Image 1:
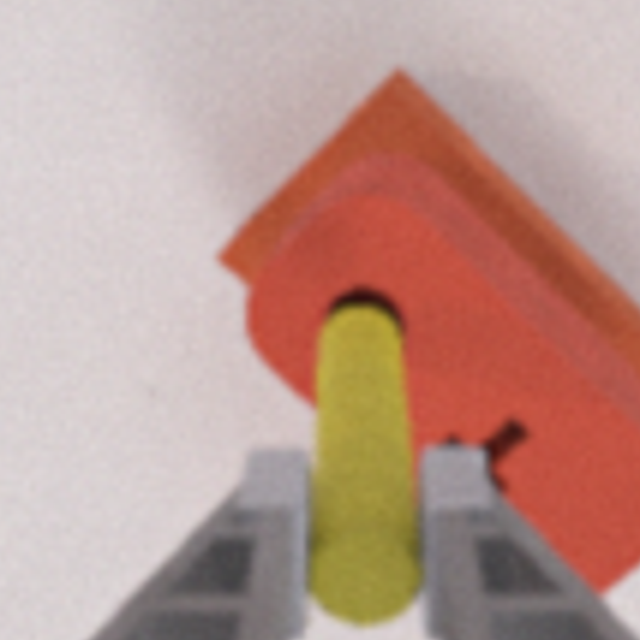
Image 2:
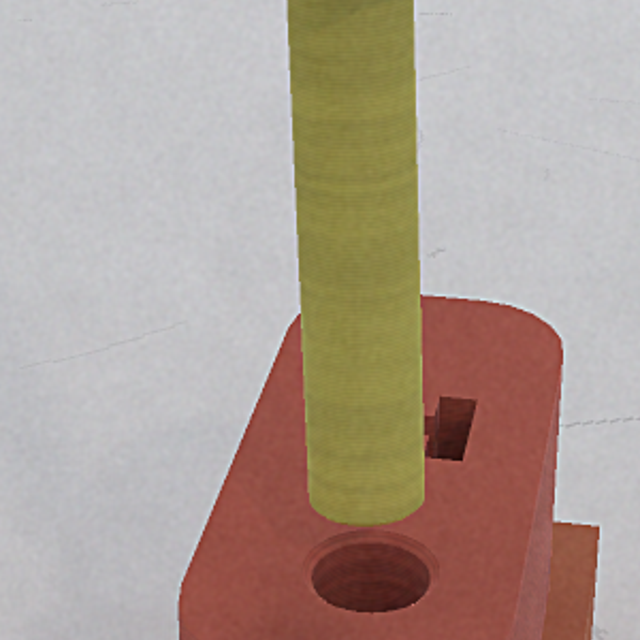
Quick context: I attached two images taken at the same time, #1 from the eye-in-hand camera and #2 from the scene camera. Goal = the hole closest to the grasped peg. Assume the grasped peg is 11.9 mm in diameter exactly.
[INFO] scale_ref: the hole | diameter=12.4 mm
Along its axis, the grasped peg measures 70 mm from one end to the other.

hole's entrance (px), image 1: [362, 327]
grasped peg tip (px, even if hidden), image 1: [359, 343]
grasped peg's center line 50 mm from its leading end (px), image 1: [363, 491]
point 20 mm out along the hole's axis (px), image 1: [347, 370]
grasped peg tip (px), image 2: [367, 501]
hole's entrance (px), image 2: [371, 570]
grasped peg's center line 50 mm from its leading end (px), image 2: [351, 29]
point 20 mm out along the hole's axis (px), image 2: [372, 407]
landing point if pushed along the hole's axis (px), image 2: [366, 568]
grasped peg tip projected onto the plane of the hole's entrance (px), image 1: [365, 326]

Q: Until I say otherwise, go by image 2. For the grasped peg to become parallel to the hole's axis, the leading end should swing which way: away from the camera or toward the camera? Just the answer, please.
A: away

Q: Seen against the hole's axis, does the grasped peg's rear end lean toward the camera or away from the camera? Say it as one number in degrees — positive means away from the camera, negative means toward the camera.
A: 7

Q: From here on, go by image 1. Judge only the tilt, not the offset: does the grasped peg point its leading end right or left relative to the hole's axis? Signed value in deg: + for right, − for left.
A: -7
